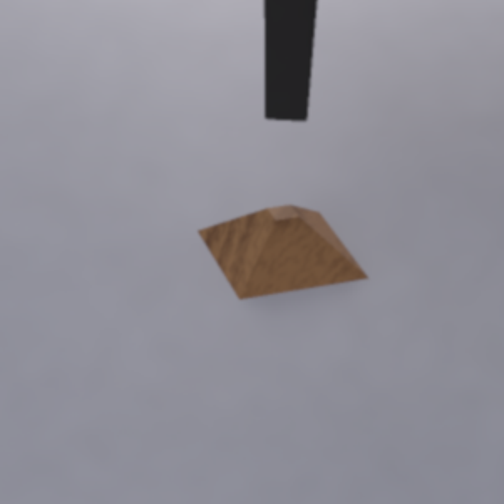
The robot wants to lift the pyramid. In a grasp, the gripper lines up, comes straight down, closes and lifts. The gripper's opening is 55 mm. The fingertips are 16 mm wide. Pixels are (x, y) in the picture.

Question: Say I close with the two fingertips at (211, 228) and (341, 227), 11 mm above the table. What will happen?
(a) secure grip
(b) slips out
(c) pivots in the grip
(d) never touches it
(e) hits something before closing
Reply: b
